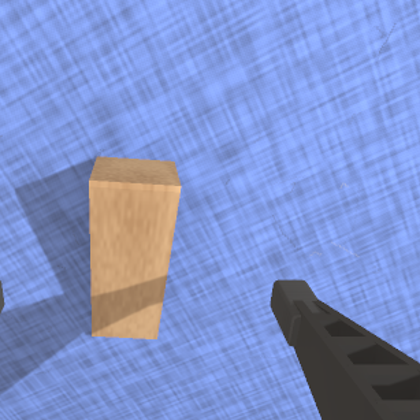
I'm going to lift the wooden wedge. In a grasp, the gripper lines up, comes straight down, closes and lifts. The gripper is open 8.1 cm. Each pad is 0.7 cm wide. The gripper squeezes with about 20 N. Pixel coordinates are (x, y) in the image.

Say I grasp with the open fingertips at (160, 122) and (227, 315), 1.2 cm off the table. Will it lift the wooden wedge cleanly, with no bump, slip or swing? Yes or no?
No
